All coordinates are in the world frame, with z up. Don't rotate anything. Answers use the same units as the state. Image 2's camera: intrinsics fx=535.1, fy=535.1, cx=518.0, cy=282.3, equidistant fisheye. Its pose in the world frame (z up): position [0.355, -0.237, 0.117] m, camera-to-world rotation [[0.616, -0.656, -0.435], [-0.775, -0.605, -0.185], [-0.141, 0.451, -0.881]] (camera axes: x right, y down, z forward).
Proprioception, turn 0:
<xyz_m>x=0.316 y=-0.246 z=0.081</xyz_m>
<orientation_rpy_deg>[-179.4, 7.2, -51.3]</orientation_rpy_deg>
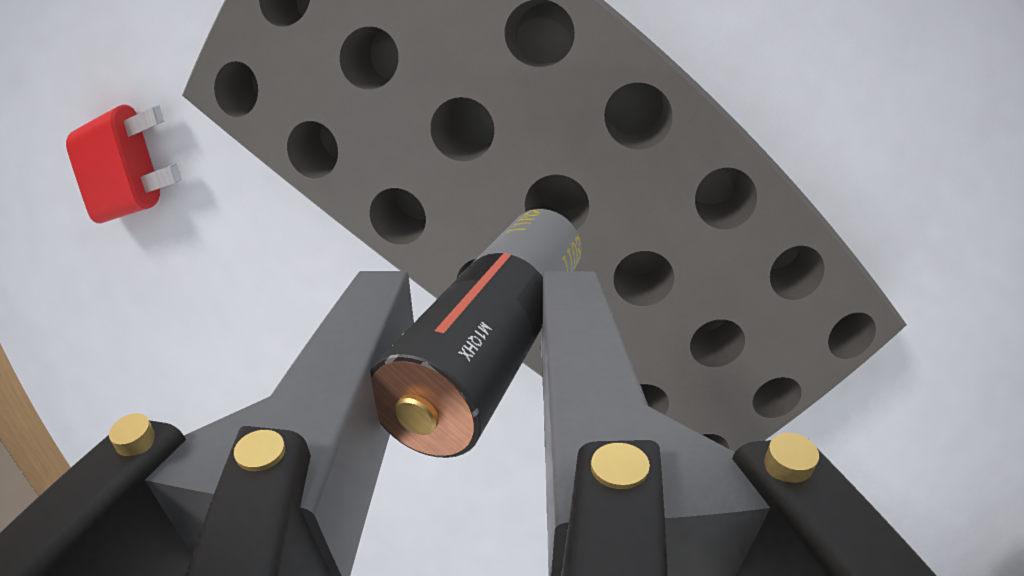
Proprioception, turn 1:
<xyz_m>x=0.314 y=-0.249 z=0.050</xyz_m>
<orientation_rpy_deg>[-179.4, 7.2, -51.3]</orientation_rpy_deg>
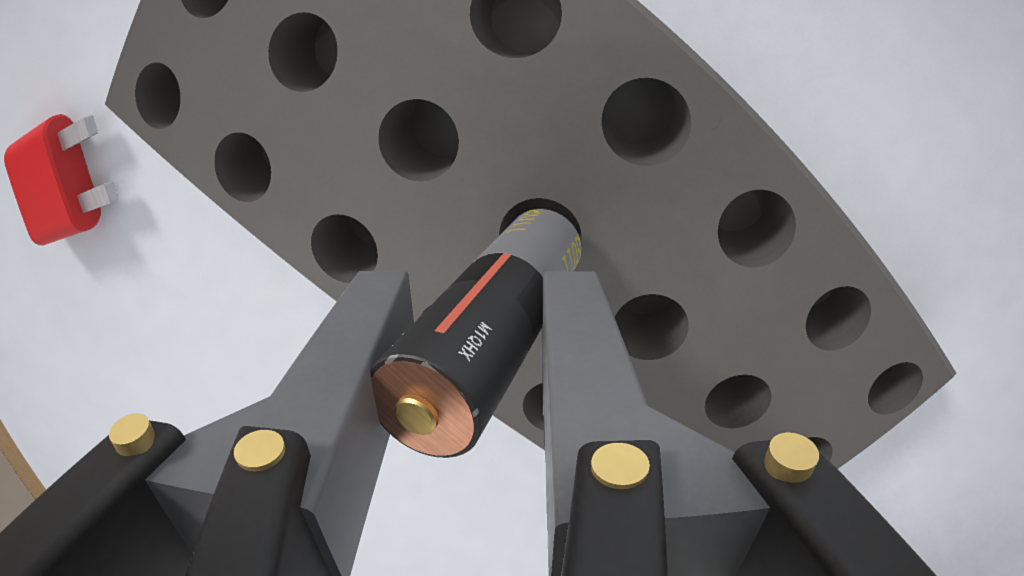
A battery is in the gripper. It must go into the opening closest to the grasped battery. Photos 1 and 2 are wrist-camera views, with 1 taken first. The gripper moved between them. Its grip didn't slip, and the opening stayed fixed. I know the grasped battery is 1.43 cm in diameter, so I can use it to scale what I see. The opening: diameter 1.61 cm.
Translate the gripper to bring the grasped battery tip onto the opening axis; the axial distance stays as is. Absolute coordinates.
x=0.313 y=-0.248 z=0.050

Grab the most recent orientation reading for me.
[-179.4, 7.2, -51.3]

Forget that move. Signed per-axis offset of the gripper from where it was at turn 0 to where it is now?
x=-0.002 y=-0.003 z=-0.031

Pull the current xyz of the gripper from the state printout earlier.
x=0.314 y=-0.249 z=0.050

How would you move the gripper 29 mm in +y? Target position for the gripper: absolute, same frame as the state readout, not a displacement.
x=0.314 y=-0.220 z=0.050
